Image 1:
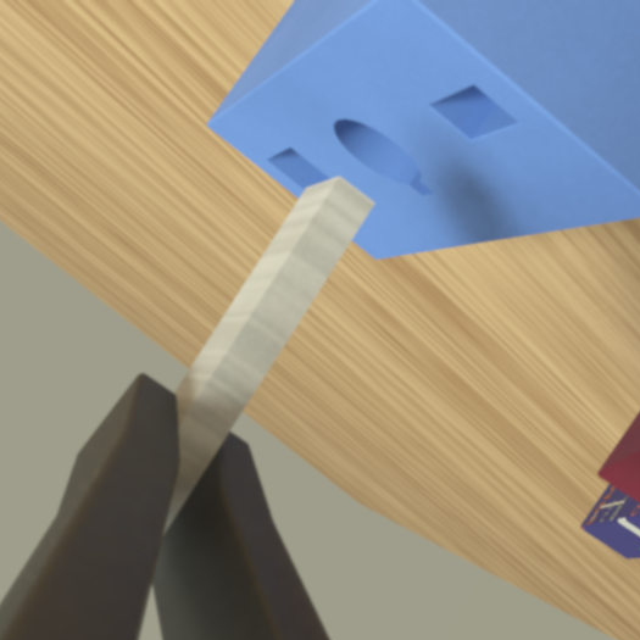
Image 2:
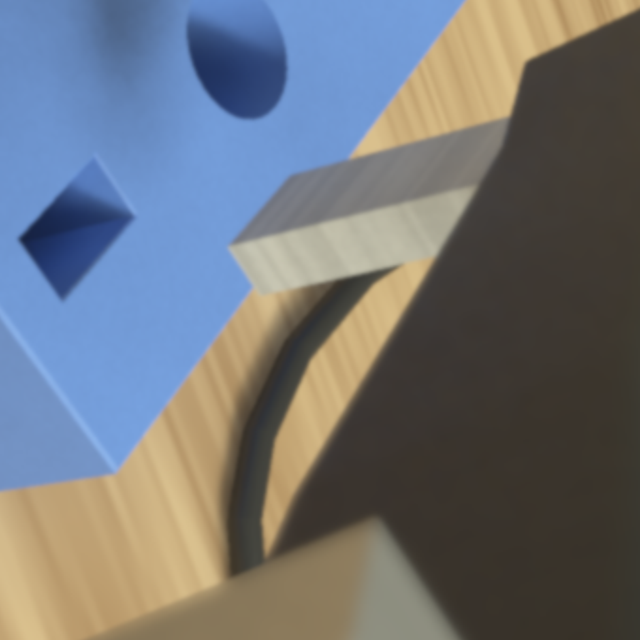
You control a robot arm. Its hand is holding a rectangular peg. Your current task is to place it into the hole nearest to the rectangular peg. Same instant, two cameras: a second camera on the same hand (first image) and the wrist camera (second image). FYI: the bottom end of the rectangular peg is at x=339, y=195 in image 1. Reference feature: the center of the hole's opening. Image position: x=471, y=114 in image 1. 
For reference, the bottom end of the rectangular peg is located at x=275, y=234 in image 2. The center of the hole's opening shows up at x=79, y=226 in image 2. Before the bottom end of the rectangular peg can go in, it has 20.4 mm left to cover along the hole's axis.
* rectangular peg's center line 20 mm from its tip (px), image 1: x=267, y=308
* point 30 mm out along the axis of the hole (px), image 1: x=355, y=281
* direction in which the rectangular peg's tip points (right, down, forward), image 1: [0.54, -0.84, 0.05]
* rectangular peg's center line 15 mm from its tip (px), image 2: x=380, y=208
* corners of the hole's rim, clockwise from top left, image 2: x=95, y=155, x=135, y=214, x=62, y=299, x=18, y=238
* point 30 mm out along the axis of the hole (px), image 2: x=288, y=175
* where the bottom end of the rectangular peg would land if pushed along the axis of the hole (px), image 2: x=138, y=265
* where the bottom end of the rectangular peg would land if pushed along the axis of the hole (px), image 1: x=418, y=83
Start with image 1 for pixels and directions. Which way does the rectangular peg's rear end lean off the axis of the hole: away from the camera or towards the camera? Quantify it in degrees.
1 degree towards
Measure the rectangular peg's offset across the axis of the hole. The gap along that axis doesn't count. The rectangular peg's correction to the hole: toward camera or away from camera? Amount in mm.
Toward camera, 1.6 mm.
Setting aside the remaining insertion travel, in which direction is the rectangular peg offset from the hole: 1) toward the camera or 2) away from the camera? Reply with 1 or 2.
2
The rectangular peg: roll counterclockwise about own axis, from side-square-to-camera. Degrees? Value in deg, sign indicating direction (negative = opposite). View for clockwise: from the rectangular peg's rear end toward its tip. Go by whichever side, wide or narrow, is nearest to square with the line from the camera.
-15
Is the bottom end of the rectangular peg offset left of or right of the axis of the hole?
left
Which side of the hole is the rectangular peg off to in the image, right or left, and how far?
Left, 9.2 mm
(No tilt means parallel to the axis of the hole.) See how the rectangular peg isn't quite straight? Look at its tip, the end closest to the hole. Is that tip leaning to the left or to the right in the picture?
Left
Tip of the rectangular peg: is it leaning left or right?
Left.
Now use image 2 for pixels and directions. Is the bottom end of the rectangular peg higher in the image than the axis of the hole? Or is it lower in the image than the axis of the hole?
lower
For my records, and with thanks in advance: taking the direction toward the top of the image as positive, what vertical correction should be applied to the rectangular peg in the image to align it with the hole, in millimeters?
+5.7 mm
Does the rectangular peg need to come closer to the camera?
Yes.
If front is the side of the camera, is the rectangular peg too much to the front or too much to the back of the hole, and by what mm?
Too much to the back, 7.3 mm.
